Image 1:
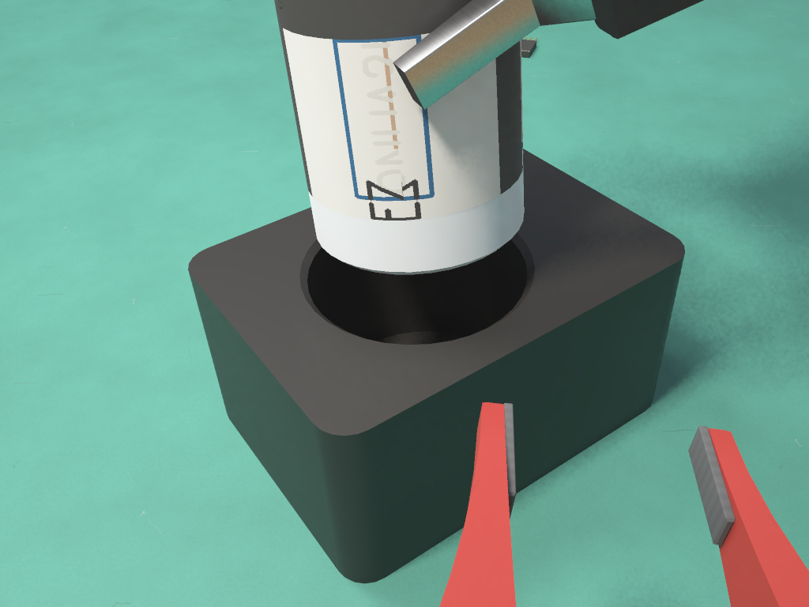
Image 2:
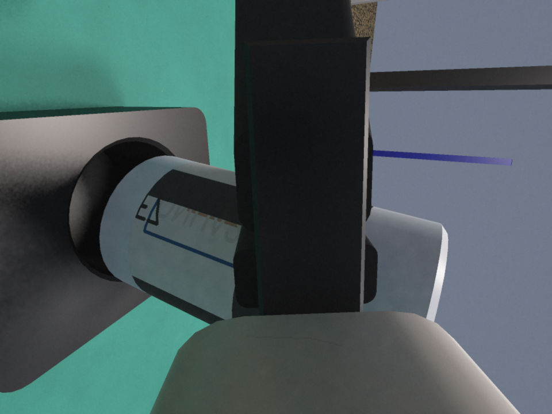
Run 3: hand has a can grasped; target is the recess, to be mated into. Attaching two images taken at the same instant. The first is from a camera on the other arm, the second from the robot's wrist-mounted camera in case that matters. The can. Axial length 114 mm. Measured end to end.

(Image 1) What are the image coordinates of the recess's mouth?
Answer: [416, 265]
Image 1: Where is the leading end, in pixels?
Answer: [419, 223]
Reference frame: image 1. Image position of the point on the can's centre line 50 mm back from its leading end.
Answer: [402, 50]
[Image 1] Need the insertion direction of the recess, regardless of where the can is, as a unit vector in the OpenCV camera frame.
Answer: [0.04, 0.77, 0.64]
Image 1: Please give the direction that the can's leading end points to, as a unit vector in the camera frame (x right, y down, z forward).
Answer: [0.10, 0.83, 0.55]
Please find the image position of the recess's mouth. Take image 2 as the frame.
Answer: [141, 210]
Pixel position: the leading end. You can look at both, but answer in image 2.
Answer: [157, 219]
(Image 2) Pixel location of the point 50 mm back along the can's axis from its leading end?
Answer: [250, 253]
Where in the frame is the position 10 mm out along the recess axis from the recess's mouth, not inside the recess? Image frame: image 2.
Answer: [156, 213]
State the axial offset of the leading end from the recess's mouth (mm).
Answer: 13.0 mm
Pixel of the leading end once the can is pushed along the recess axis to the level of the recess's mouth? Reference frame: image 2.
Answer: [137, 215]
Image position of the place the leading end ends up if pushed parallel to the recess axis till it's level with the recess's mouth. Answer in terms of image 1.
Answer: [421, 259]
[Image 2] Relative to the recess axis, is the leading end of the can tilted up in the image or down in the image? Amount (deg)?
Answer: up, 6.3°
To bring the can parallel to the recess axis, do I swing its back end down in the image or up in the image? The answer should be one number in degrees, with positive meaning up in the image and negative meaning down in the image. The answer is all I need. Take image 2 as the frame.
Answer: 6.3
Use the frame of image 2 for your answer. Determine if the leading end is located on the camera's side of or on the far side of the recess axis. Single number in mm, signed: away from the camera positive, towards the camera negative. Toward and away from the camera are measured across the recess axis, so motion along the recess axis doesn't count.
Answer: -1.6
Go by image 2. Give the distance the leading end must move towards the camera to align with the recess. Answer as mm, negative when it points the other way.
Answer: -1.6
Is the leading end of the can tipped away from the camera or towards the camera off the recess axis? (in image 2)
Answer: towards
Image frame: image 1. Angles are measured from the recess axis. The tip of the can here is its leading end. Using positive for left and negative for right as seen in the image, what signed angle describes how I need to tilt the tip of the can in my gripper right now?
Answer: 2.9°
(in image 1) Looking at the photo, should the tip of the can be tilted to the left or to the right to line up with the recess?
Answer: To the left.
